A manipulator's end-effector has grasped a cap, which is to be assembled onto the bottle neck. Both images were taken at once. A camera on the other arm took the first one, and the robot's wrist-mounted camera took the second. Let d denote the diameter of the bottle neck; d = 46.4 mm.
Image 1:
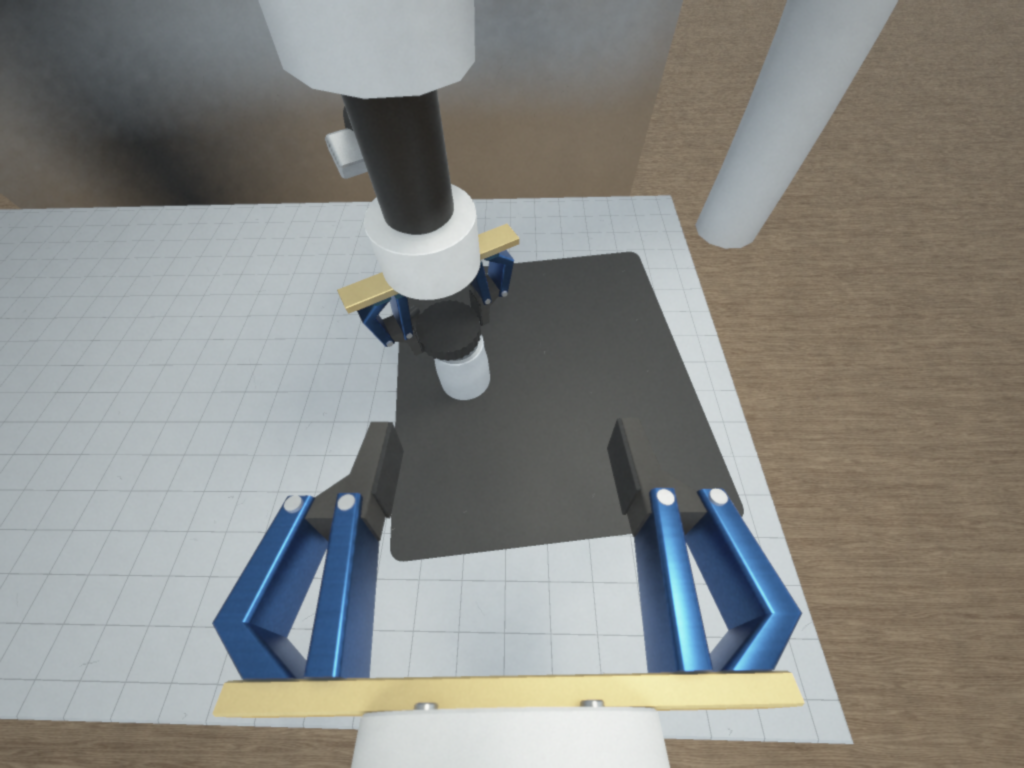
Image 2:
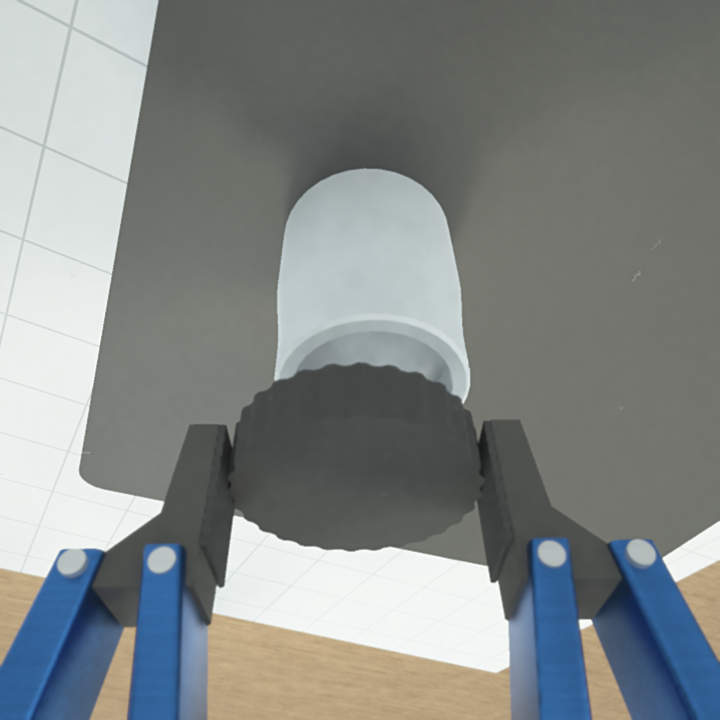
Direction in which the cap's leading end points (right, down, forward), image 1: [0.01, 0.46, 0.89]
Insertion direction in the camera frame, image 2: [-0.01, -0.71, 0.71]
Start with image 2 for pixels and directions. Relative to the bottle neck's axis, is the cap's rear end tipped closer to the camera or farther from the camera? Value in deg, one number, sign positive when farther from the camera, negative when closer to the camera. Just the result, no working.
+2
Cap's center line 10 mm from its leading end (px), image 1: x=448, y=327
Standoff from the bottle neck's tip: 15.2 mm
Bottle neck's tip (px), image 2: x=372, y=390
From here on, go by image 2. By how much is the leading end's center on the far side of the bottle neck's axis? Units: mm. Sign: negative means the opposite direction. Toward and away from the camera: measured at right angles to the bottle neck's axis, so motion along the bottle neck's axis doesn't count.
+0.3
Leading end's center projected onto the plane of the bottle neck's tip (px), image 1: x=452, y=345
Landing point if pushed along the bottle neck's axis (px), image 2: x=354, y=392
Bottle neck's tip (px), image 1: x=456, y=342
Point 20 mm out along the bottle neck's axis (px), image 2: x=375, y=459
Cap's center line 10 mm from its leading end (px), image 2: x=355, y=482
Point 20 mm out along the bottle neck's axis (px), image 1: x=453, y=328
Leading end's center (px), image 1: x=450, y=334
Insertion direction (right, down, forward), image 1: [0.03, 0.49, 0.87]
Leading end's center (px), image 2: x=355, y=443
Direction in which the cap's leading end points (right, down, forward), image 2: [-0.01, -0.74, 0.67]
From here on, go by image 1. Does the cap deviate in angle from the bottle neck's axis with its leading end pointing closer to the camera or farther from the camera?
Farther
